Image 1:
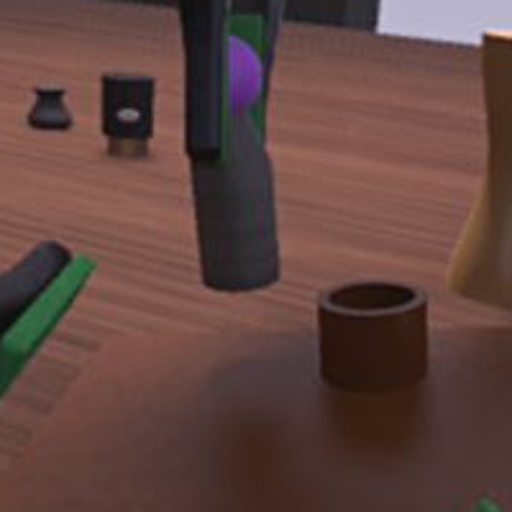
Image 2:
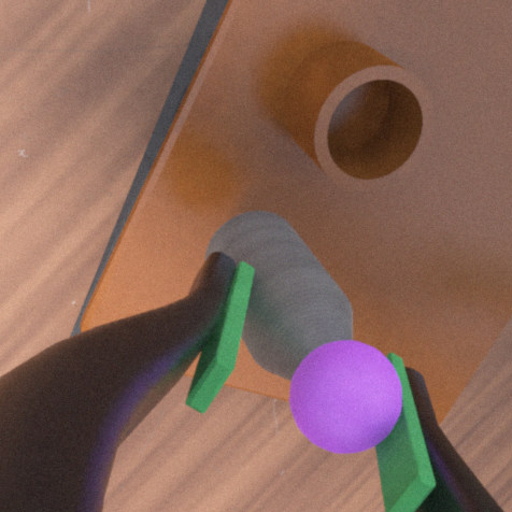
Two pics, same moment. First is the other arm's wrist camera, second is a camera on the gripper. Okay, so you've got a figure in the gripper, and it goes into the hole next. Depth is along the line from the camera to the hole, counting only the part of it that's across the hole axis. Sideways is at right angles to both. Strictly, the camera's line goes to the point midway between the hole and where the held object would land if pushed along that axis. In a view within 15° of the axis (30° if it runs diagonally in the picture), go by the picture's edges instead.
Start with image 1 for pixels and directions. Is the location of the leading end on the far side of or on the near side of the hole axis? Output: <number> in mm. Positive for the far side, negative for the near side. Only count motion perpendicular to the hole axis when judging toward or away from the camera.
13.1
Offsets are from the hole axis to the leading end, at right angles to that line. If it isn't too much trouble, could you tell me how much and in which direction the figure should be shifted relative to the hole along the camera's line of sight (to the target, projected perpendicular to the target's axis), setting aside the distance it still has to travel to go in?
13.1 mm toward the camera
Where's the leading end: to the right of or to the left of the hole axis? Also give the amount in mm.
left, 26.1 mm
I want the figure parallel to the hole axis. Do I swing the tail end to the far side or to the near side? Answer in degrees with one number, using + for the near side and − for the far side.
-1.2
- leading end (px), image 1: [241, 280]
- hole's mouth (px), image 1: [371, 296]
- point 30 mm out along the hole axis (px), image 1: [367, 140]
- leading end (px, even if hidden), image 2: [251, 254]
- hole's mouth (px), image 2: [375, 131]
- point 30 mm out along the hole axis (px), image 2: [463, 203]
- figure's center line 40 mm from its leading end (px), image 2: [342, 392]
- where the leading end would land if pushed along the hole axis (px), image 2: [250, 251]
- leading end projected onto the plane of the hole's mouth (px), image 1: [241, 284]
